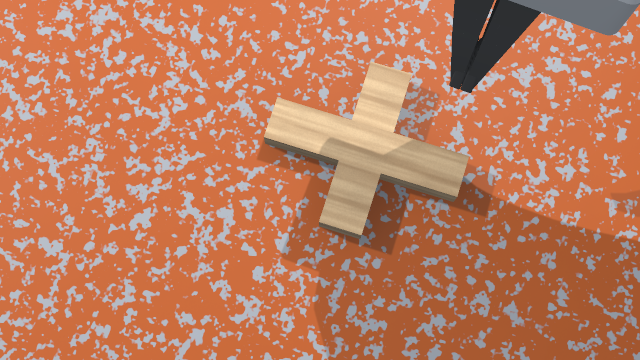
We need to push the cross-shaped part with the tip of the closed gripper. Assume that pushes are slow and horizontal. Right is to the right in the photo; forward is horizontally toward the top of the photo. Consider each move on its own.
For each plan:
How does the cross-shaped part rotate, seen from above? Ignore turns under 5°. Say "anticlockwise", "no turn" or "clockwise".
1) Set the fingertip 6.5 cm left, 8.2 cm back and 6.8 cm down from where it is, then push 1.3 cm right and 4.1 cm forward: no turn
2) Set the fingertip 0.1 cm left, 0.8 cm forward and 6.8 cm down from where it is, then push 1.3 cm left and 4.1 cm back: clockwise
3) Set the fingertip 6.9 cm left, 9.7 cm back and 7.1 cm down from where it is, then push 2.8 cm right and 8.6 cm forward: no turn
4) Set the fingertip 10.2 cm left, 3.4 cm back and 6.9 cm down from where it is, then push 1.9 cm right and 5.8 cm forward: clockwise
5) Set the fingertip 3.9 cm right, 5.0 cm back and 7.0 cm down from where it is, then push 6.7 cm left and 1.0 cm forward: clockwise
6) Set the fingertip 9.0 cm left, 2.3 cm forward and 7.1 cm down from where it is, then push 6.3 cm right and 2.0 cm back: clockwise
